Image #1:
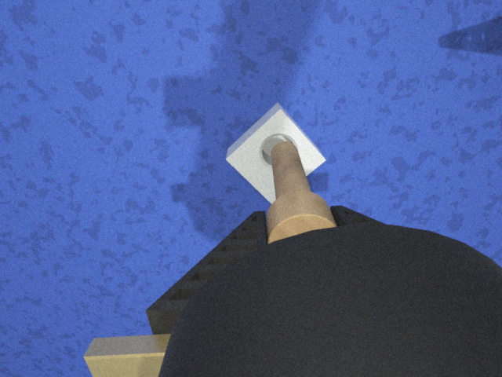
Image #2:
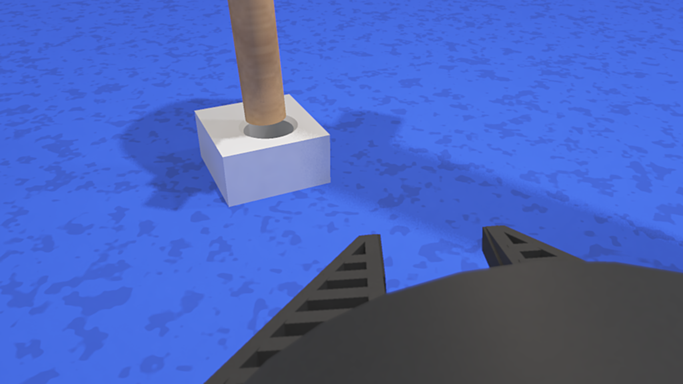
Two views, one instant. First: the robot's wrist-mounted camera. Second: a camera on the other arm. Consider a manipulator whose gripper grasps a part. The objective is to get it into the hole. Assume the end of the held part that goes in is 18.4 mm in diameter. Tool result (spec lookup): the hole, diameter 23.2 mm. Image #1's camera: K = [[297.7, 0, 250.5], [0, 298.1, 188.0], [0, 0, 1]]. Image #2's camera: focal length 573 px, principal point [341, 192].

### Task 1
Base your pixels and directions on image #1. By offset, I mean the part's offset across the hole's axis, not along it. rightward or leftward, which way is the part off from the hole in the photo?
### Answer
rightward
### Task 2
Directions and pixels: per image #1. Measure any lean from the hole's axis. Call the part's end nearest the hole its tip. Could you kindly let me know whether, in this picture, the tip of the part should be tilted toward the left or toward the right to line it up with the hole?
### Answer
The tip should be tilted toward the left.
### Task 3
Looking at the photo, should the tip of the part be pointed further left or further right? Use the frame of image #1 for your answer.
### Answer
It should be pointed further left.
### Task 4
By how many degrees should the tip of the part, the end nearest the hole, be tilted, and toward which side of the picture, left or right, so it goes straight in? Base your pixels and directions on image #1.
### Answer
2° to the left
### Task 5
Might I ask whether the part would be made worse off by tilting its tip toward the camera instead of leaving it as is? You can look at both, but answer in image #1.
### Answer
Yes
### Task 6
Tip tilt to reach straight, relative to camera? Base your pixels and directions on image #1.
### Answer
3° away from the camera.
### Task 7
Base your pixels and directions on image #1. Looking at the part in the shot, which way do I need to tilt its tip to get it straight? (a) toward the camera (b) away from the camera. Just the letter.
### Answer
b
